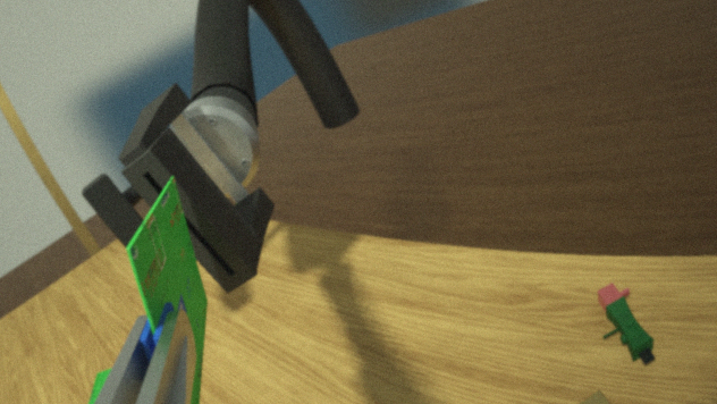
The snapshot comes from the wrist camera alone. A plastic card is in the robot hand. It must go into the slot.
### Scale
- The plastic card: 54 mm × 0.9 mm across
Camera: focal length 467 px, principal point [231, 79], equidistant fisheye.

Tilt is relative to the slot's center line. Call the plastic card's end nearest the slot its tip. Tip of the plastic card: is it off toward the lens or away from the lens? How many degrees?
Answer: Away from the lens, 7.9°
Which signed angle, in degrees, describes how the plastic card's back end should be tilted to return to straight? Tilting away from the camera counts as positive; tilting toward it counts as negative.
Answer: +7.9°
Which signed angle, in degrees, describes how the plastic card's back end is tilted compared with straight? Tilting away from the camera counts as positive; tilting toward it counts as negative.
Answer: -7.9°
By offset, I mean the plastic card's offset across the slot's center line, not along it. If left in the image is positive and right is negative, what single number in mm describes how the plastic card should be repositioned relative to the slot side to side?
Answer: +1.7 mm
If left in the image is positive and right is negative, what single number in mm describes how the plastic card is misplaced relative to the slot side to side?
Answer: -1.7 mm
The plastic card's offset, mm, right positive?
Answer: 1.7 mm
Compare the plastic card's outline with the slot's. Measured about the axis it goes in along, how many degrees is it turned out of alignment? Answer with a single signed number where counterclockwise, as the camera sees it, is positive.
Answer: -24.7 degrees
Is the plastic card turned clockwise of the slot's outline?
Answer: Yes.
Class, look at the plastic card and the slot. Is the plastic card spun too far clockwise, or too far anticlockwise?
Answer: clockwise
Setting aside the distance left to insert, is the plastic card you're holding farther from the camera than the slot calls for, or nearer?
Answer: Farther
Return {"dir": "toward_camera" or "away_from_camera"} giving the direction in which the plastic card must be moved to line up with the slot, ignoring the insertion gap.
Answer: {"dir": "toward_camera"}
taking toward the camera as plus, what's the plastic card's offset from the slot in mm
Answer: -3.4 mm
